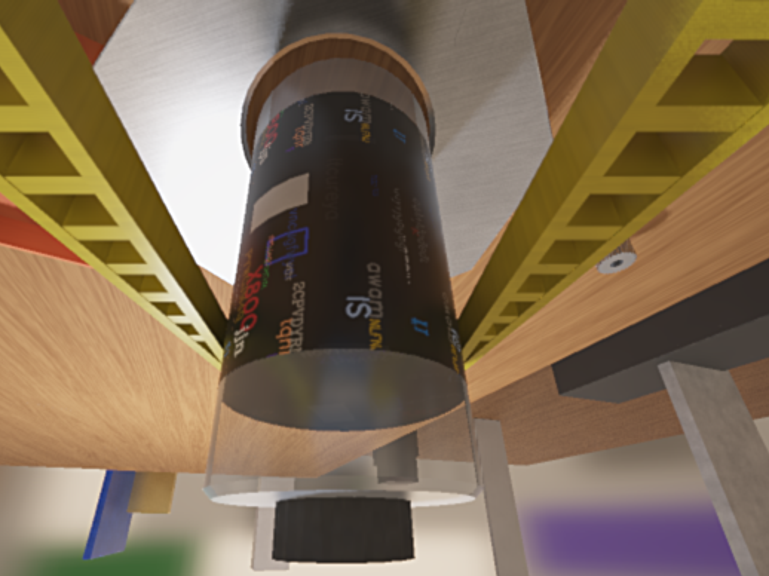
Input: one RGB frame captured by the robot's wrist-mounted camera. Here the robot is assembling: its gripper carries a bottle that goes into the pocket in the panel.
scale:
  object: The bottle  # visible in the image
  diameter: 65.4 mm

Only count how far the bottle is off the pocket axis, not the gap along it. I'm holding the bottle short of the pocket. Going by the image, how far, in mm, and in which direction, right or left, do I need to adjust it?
1.5 mm, left
